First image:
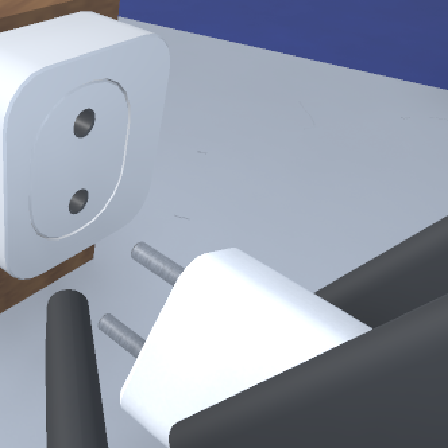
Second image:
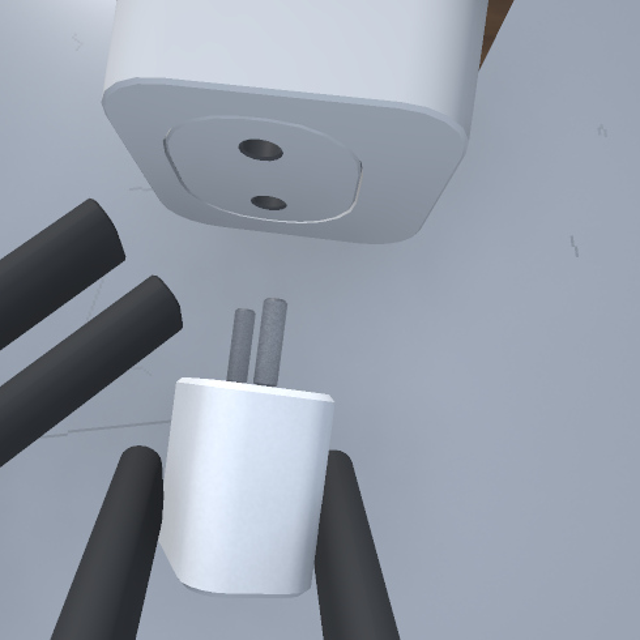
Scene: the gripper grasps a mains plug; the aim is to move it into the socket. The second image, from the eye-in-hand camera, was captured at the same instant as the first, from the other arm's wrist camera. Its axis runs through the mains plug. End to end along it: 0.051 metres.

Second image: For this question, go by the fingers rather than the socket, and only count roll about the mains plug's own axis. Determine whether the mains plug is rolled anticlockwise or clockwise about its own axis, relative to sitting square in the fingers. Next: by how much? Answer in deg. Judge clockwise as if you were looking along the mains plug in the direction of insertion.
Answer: clockwise, 17°

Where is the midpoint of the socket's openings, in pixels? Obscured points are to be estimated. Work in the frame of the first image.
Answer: [81, 164]

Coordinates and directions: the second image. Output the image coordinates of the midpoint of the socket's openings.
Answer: [265, 179]

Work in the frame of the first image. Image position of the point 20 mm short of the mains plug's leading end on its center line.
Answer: [192, 338]

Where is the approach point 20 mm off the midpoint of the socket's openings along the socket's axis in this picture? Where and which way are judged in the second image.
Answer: [246, 307]

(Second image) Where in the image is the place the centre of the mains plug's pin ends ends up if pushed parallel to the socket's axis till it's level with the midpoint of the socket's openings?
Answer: [270, 231]

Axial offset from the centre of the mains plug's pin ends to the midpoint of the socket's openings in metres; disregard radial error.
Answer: 0.0146 m

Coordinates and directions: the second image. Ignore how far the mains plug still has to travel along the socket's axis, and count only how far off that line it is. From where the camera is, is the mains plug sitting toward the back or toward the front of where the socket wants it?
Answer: back

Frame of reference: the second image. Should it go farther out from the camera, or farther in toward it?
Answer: Farther in toward the camera, 24.1 mm.

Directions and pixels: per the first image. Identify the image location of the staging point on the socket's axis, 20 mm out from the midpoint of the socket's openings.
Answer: [155, 205]

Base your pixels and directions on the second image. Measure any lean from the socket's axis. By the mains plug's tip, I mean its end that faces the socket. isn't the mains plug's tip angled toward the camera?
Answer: yes

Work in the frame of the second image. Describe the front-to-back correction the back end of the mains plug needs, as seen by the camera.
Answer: Leaning toward the camera

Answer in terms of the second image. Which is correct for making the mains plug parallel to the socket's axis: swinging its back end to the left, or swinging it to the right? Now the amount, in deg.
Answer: left, 1°

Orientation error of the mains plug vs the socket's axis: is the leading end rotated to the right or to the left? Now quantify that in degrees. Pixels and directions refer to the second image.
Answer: left, 1°

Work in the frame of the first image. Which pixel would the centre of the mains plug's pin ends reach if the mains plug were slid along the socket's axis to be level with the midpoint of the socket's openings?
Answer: [73, 253]

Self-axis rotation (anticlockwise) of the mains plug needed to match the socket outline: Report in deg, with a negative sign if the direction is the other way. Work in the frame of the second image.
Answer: +23

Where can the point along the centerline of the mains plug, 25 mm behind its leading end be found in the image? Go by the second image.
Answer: [243, 432]

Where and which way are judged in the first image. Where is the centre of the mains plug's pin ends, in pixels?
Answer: [119, 285]

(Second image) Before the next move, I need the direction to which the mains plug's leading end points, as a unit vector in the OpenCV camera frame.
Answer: [0.13, -0.99, -0.02]

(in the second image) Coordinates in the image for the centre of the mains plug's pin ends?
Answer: [259, 305]

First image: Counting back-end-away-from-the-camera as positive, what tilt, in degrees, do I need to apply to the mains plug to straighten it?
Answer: -2 degrees

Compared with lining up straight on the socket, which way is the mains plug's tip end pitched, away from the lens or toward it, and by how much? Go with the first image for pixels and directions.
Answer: Toward the lens, 2°
